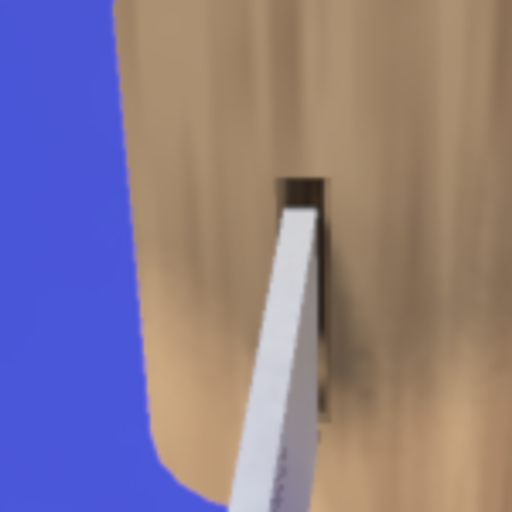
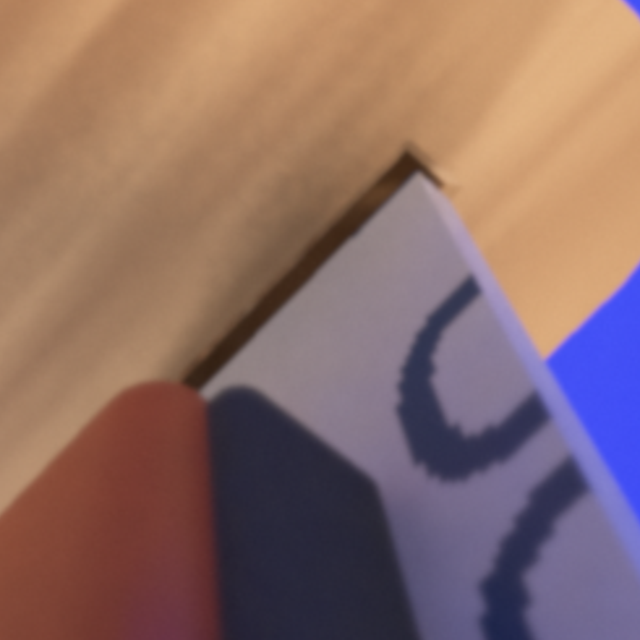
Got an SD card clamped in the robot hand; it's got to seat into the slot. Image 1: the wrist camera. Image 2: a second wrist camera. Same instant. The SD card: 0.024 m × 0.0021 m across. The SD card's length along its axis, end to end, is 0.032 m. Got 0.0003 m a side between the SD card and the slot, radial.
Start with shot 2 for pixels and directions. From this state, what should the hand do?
It's lined up and straight, so push it straight in.
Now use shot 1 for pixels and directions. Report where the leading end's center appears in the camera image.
[302, 329]
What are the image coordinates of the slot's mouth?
[305, 307]
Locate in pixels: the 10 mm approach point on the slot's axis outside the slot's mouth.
[281, 457]
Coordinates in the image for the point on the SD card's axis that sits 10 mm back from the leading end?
[278, 484]
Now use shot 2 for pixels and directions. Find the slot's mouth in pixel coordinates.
[254, 348]
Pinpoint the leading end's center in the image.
[257, 361]
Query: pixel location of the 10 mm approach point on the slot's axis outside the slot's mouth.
[271, 464]
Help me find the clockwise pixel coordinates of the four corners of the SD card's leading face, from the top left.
[415, 169], [447, 197], [110, 538], [77, 515]
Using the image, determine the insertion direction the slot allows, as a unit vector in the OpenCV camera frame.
[-0.08, -0.31, 0.95]
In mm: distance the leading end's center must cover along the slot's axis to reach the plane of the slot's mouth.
2 mm
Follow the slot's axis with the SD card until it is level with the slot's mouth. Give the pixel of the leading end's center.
[254, 346]
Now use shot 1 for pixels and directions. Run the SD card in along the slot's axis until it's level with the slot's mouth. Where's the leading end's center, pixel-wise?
[305, 308]
